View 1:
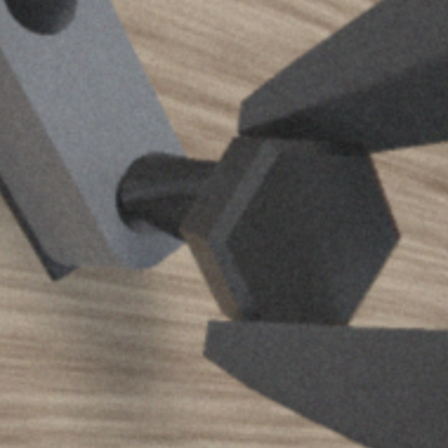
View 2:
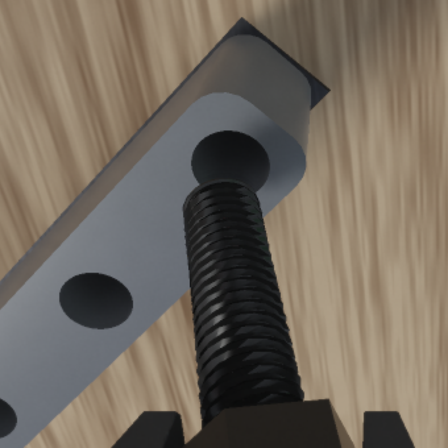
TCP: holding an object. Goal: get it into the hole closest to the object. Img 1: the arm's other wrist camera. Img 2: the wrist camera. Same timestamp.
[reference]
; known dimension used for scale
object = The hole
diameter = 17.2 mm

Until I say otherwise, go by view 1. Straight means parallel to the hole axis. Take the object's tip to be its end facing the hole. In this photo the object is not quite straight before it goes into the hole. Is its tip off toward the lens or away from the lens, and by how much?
Away from the lens, 14°

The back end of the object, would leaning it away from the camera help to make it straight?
Yes

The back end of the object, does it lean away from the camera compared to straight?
No

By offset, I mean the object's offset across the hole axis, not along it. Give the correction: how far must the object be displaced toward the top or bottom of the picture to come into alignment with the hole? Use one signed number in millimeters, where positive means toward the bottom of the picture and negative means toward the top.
+2.6 mm

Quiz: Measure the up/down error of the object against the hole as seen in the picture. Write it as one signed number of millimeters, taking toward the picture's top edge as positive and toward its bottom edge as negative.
+2.6 mm

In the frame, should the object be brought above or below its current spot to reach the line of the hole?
Below

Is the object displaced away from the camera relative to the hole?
No

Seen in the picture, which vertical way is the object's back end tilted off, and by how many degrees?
Down, 8°

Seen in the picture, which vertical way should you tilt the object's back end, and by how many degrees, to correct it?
Up, 8°

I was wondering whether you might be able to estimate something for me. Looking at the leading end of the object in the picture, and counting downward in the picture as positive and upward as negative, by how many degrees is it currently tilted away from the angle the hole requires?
-8°
